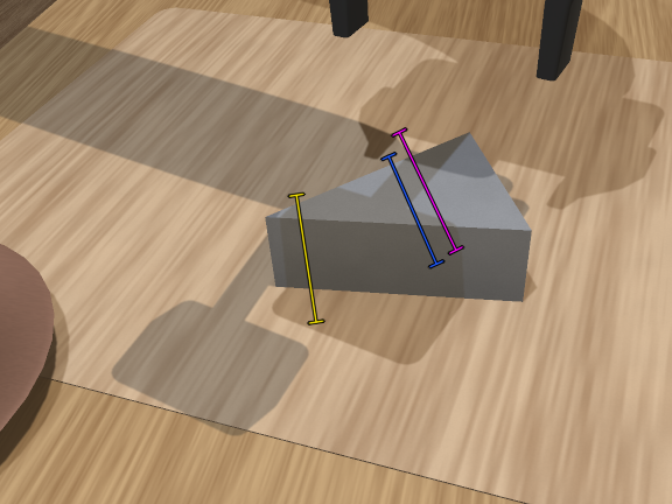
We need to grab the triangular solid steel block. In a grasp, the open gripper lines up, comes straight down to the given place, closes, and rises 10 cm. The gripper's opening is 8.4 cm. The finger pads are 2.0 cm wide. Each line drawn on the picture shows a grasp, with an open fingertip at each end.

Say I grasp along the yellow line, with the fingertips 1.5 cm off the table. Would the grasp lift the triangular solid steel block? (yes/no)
no
